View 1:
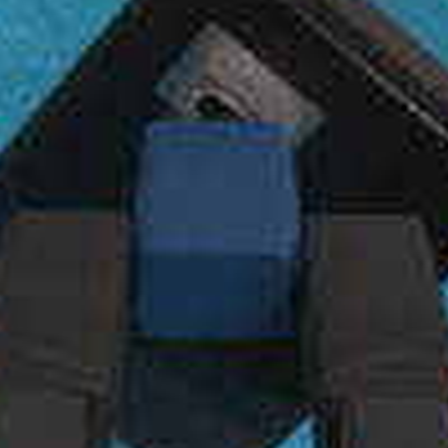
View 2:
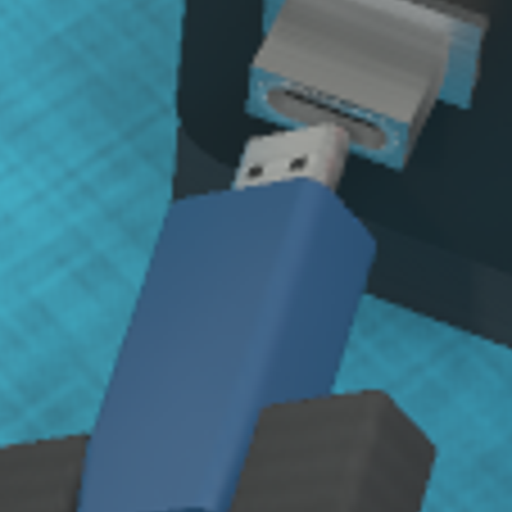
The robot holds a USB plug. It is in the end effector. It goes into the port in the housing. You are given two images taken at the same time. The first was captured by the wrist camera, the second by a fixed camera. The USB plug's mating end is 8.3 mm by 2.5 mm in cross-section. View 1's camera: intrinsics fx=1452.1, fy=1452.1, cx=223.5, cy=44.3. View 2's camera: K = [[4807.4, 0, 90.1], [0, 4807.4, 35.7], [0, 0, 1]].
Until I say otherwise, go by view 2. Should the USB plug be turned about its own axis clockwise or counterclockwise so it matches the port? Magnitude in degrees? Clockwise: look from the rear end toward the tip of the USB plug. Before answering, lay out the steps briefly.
Across its tip, its midline runs from (251, 149) to (348, 130)
Matched to the port, that would run from (241, 124) to (358, 155)
So it's rolled about 39° counterclockwise
Final answer: clockwise, 39°

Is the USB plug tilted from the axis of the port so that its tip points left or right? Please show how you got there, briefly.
Tip at (299, 140)
30 mm back along its center line: (180, 508)
If it were straight, that would be at (124, 491)
The difference has a component of 57.7 px right
At about 15.64 px/mm, that's 57.7 / 15.64 = 3.7 mm
Its rear end leans asin(3.7 / 30) = 7° that way, so its tip points left
Final answer: left

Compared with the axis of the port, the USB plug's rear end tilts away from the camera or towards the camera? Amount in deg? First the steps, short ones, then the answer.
If it were straight, the USB plug would be seen about 57° from end-on
It's seen about 56° from end-on
Its rear end leans 57 - 56 = 1° towards the camera, so its tip points away from the camera
Final answer: towards, 1°
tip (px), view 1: (217, 130)
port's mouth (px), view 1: (231, 127)
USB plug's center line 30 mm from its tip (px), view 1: (215, 277)
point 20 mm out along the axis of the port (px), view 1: (208, 199)
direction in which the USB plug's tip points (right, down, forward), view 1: [0.00, -0.33, 0.95]
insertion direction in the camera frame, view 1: [0.10, -0.25, 0.96]
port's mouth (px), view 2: (327, 118)
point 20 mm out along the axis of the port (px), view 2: (213, 347)
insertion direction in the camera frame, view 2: [0.40, -0.74, 0.54]
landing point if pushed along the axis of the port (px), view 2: (311, 116)
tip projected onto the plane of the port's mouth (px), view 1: (219, 123)
